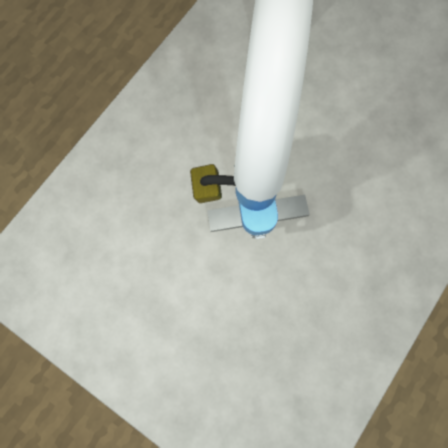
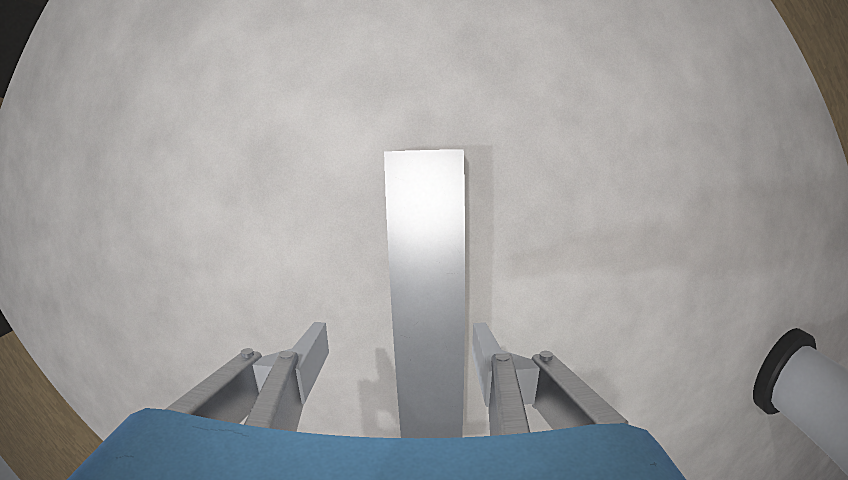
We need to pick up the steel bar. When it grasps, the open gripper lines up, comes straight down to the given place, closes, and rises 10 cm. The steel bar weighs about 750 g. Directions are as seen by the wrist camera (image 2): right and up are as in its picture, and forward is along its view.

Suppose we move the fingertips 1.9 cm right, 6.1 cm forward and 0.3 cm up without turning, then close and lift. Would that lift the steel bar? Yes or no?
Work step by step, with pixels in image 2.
Open fingertips: [386, 306] and [491, 305]
Their height above the table: 0.6 cm
Way in: clear.
The fingers overlap it by 0.6 cm from their tips.
Width at the pads: 4.0 cm
Once gripped, the pads press on it head-on.
Weight: about 750 g
Center of mass: [428, 320], 0.9 cm horizontally from the middle of where it's gripped
The pads can hold that.
Answer: Yes

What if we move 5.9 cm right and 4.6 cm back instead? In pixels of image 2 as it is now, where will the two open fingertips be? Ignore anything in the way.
[487, 379] and [659, 361]

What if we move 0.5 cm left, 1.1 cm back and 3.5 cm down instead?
[314, 422] and [460, 426]

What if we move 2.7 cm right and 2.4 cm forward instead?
[395, 326] and [521, 324]

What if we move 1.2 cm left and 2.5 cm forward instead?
[317, 323] and [441, 325]
